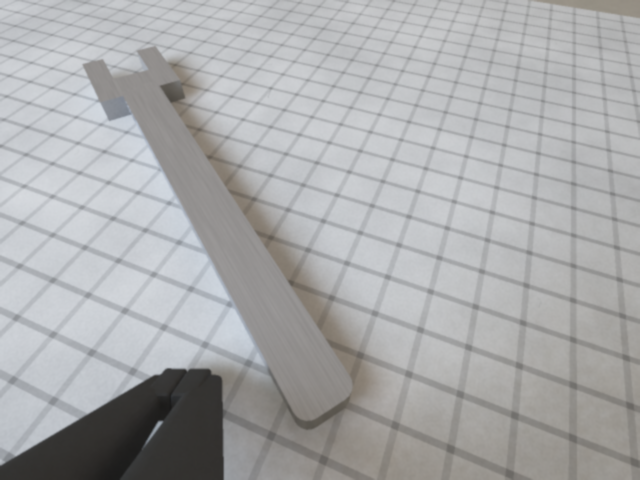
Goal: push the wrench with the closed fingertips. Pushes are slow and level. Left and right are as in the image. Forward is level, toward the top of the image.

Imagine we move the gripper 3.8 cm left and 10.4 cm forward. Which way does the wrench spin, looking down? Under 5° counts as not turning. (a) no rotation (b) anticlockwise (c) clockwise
a

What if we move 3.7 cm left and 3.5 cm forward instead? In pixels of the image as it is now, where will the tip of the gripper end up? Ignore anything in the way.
(102, 276)

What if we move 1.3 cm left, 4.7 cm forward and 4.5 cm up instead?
(133, 152)
